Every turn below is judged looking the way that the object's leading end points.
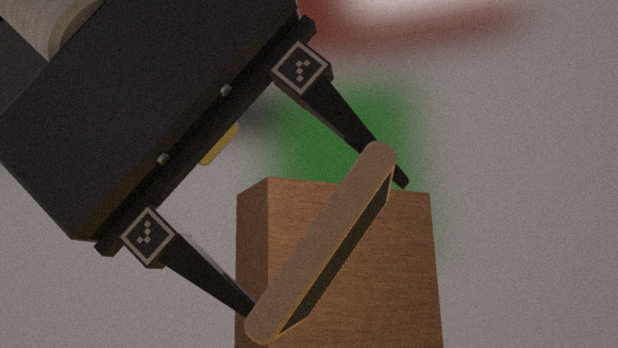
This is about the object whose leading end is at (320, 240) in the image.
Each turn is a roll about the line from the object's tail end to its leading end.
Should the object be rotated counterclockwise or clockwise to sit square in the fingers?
counterclockwise
